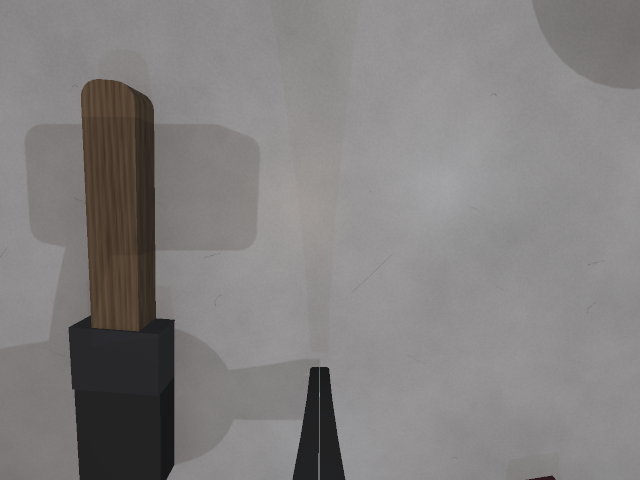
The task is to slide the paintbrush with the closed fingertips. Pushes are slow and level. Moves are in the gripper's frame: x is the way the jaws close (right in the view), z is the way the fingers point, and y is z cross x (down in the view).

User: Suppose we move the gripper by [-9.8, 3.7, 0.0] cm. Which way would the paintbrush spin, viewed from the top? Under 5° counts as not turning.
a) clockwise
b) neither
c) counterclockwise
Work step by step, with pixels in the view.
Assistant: The push goes from [319, 371] to [92, 449].
In the view, it goes mostly left.
The center of mass is at [125, 325].
The push's line passes below the center of mass.
Pushing left, below the center of mass, turns it clockwise.
Answer: a
